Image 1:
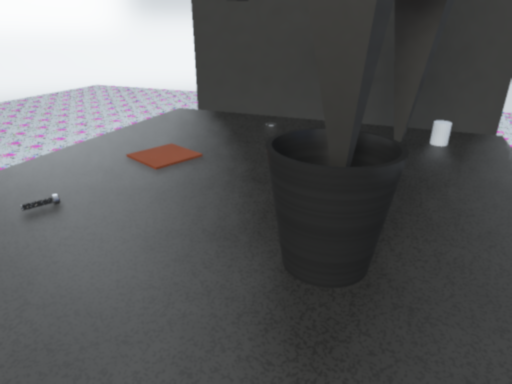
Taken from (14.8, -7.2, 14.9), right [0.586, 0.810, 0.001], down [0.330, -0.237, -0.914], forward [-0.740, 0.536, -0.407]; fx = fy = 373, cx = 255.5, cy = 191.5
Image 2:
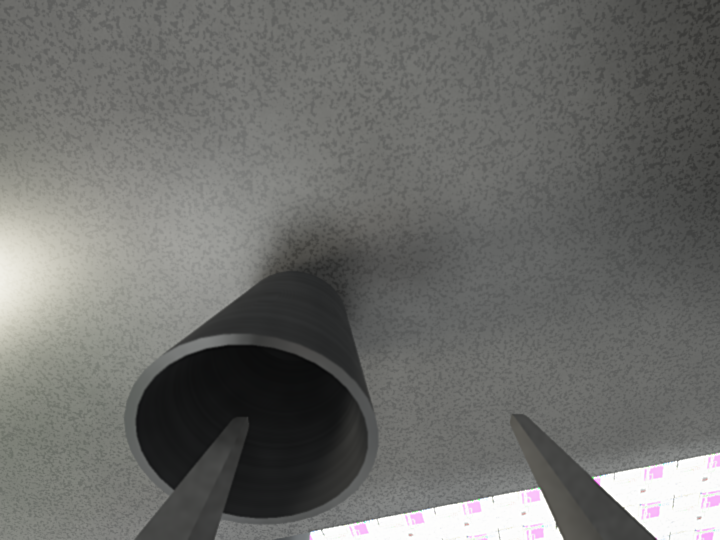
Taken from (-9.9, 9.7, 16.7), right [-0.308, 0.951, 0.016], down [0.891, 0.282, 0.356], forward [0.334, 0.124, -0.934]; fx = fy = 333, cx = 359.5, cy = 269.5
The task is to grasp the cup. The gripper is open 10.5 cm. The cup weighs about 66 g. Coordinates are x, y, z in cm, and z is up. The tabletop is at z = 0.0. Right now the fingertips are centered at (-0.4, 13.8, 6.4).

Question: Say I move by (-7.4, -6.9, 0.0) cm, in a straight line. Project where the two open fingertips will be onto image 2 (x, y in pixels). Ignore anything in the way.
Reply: (67, 186) and (418, 186)

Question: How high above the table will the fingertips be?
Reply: 6.4 cm

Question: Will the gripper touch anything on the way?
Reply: Yes

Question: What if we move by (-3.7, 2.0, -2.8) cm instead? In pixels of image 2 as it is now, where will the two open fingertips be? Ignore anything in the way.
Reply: (328, 321) and (560, 320)

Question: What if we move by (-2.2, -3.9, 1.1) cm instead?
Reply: (133, 372) and (450, 369)

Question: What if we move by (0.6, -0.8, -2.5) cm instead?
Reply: (243, 384) and (466, 382)

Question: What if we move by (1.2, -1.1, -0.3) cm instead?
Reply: (218, 431) and (469, 428)

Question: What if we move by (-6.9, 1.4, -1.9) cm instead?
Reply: (333, 259) and (600, 258)
